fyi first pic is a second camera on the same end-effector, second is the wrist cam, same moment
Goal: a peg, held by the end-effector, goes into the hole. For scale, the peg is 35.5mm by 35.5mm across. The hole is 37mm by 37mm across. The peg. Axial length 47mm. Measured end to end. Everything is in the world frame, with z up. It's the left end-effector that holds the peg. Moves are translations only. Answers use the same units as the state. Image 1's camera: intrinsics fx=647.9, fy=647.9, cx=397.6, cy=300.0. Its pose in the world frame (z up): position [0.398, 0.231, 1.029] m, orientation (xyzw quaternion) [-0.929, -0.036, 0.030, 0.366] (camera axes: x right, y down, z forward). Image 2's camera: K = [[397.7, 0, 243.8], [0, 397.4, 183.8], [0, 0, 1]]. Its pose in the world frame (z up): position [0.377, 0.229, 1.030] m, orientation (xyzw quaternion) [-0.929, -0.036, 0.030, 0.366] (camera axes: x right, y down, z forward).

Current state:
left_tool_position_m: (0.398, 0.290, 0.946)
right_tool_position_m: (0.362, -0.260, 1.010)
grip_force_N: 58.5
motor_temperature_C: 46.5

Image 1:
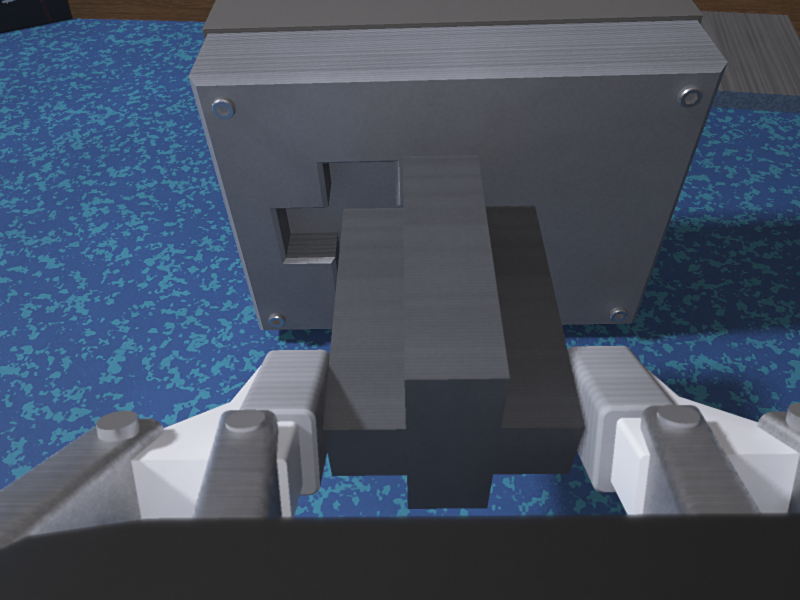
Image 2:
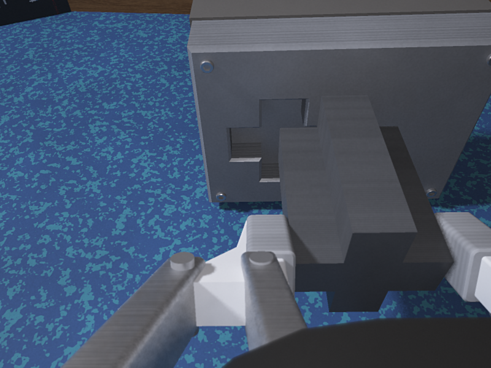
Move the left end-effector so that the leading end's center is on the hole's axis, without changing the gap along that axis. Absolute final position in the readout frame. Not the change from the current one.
(0.383, 0.289, 0.934)
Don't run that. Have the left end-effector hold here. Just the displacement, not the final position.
(0.000, 0.000, 0.000)
